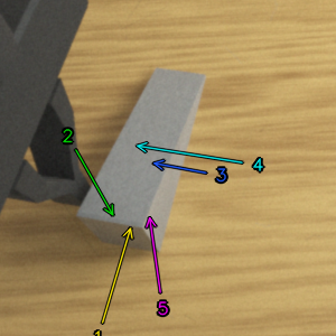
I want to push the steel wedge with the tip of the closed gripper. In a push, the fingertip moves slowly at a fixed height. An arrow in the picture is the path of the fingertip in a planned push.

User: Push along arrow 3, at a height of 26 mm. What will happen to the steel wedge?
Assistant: It slides along with almost no turn.
